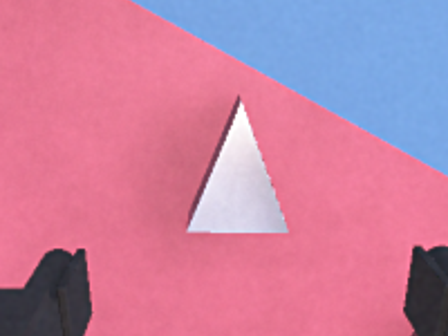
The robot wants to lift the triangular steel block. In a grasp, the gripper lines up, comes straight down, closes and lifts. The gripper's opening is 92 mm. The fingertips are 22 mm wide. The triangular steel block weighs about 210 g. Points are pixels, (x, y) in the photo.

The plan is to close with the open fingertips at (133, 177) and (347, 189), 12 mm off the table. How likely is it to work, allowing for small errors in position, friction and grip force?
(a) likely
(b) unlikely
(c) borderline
a
